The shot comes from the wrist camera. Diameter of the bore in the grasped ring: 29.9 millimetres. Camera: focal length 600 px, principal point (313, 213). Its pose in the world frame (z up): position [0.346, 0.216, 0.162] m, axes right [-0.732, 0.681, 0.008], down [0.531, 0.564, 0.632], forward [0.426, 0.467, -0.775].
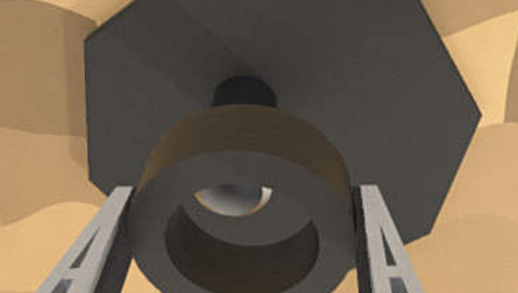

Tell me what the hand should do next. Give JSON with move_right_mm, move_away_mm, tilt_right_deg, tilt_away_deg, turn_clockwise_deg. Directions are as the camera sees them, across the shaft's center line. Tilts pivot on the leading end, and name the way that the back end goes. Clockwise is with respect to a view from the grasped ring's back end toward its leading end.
{"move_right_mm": -4.1, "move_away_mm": 8.2, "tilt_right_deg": 0, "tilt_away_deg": 0, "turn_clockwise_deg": 0}
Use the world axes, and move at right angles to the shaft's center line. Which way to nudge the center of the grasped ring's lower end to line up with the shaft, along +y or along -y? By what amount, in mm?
1.5 mm +y
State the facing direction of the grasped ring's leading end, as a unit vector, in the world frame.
[0.00, 0.00, -1.00]
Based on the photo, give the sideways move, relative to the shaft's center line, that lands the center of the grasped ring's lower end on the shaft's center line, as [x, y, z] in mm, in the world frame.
[9.0, 1.5, 0.0]
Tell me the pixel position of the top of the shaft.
(230, 190)
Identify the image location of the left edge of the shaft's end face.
(198, 185)
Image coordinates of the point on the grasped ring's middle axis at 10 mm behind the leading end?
(245, 224)
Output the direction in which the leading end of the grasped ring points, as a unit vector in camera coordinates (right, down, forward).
[-0.01, -0.63, 0.77]
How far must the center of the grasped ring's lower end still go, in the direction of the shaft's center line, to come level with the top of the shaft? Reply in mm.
11.0 mm
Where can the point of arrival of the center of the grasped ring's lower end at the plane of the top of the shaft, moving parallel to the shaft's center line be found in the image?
(252, 165)
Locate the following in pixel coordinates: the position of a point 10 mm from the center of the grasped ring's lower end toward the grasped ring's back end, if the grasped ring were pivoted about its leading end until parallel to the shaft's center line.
(245, 224)
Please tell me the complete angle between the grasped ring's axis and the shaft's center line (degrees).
0.0
